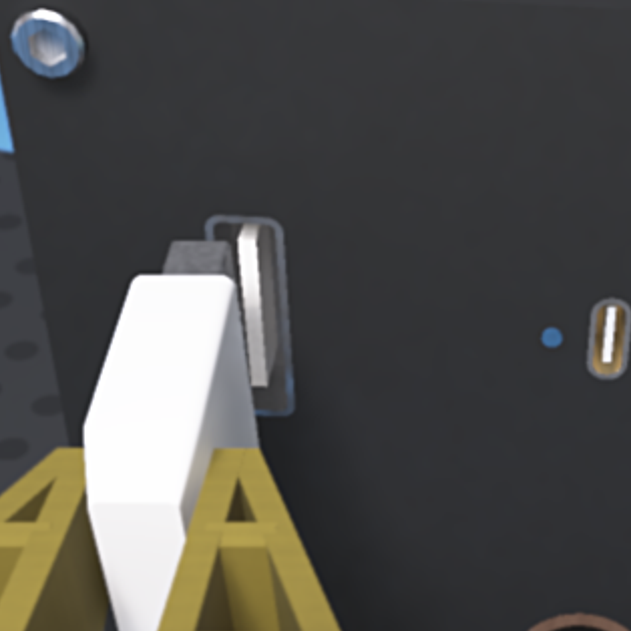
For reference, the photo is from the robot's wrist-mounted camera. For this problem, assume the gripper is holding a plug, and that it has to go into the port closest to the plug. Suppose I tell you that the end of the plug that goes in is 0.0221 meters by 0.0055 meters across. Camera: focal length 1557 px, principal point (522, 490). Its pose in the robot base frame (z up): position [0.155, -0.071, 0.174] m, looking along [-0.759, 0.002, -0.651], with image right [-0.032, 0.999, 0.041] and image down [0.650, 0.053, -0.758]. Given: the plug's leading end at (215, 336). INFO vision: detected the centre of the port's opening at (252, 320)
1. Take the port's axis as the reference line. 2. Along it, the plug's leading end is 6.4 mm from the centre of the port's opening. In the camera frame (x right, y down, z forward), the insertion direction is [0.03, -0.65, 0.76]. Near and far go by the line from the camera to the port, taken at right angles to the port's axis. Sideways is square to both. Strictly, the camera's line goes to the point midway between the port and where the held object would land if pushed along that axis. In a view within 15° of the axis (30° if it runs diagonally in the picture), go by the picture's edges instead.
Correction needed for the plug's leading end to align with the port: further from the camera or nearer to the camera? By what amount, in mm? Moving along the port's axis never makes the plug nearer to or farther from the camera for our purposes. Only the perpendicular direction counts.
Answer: Further, 2 mm

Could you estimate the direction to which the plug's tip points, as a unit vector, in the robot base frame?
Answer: [-1.00, -0.03, 0.02]

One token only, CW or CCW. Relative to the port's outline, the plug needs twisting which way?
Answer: CW

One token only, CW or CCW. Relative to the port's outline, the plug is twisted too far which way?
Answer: CCW

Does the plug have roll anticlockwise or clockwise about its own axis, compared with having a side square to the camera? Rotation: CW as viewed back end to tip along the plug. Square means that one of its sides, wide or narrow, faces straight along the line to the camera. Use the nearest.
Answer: Anticlockwise

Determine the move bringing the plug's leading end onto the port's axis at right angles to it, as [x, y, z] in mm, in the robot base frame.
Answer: [0.0, 2.3, -2.3]

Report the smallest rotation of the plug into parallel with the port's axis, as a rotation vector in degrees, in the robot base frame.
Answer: [0, -1, -2]

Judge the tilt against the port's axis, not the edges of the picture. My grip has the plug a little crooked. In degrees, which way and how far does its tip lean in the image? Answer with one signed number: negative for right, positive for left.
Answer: 2°

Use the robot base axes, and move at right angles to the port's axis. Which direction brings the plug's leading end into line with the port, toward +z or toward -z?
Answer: -z

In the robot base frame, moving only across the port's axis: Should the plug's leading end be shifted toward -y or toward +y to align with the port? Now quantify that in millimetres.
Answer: +y, 2 mm

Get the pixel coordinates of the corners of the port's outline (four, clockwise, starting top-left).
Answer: (212, 221), (274, 224), (288, 411), (231, 408)

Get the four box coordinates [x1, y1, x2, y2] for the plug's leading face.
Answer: [170, 239, 256, 424]

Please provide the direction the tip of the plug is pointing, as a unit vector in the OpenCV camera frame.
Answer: [0.00, -0.66, 0.75]

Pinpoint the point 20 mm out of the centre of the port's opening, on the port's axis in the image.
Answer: (216, 444)

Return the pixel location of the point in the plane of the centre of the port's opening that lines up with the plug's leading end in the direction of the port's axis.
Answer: (227, 300)

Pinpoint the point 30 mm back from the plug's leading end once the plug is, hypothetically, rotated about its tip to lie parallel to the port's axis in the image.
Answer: (149, 545)
